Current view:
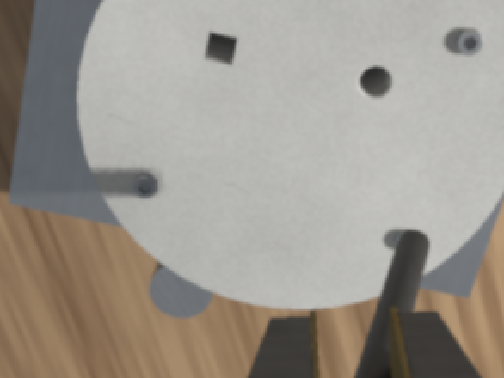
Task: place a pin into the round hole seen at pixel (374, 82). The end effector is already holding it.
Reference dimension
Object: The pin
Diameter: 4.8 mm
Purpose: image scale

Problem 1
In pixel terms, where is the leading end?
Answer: [414, 243]
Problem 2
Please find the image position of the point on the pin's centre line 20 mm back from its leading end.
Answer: [392, 316]
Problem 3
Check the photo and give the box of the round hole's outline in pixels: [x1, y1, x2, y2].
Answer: [358, 67, 390, 97]
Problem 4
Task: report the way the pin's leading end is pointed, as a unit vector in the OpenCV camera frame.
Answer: [0.27, -0.40, 0.87]
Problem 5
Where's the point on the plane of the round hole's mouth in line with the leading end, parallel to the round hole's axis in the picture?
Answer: [396, 178]
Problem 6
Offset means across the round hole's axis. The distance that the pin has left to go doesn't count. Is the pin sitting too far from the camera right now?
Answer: Yes
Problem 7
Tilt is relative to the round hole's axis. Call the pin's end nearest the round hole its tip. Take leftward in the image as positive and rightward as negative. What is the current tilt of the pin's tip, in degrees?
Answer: -15°
